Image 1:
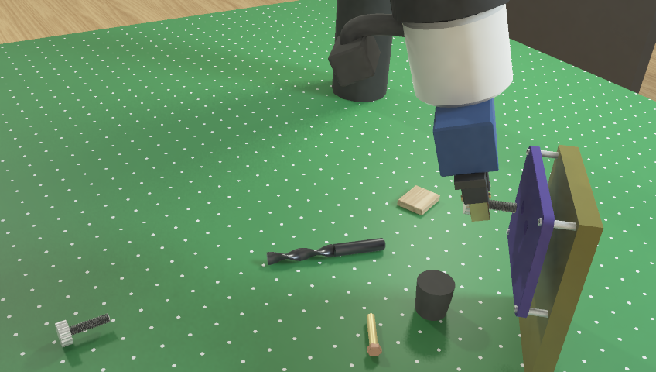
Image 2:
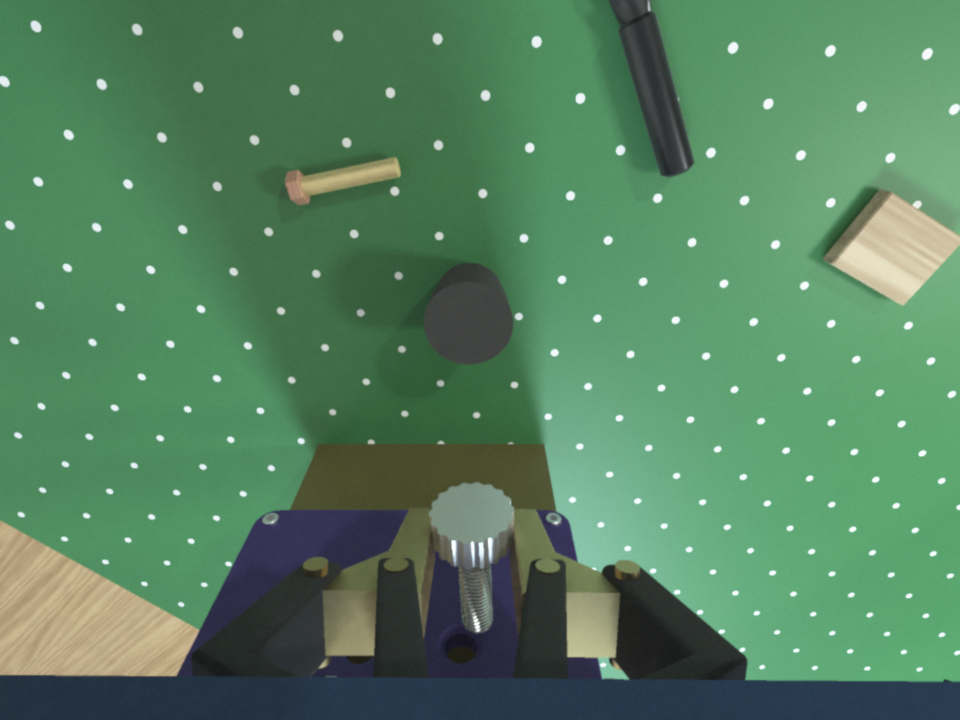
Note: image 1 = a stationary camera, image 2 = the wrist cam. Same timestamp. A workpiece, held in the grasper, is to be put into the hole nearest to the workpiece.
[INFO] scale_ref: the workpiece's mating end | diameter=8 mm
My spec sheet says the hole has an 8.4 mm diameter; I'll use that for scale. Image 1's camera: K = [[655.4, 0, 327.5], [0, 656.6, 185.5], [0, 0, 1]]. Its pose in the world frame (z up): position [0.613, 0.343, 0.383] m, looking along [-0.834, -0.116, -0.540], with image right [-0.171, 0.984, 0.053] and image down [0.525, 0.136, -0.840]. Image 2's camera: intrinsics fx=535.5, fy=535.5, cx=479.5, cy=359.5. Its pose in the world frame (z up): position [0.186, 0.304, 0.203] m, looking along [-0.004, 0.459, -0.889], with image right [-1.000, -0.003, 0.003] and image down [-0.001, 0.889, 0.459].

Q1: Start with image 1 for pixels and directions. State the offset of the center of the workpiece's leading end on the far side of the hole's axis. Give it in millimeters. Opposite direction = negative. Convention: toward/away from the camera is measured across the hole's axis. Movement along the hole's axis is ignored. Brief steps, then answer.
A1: Image 1: leading end at (515, 208), hole at (522, 207)
Image 2: leading end at (477, 620), hole at (460, 643)
Let g be the gap along the axis, d the offset away from image 1's camera, and s the offset downward in image 1
s ≈ 1.0 mm
In image 1 it looks 4.9 mm out along the axis: 0.98 g + 0.17 d = 4.9
In image 2 it looks 4.5 mm across the axis (right is positive): 0.87 d - 0.5 s = 4.5
Solving: g = 4.0 mm, d = 5.7 mm
Final answer: 5.7
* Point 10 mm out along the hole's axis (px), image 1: (509, 205)
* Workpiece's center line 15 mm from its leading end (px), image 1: (495, 205)
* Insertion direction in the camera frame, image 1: [0.98, 0.14, -0.12]
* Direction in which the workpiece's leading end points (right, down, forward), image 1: [0.99, 0.13, -0.08]
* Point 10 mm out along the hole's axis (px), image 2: (460, 617)
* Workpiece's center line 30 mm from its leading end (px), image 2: (473, 536)
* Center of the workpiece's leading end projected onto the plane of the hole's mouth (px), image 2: (477, 630)
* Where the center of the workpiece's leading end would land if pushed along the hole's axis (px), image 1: (521, 208)

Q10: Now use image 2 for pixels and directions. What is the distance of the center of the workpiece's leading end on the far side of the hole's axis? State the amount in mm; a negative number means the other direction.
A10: 3.8

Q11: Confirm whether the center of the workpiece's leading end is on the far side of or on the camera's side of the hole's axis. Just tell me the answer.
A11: Far side
